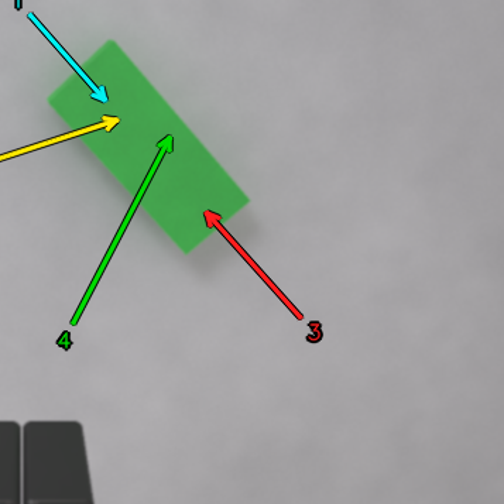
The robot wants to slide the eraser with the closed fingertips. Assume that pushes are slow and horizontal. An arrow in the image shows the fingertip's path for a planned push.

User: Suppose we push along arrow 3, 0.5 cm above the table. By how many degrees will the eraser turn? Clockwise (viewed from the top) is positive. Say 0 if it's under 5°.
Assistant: 0
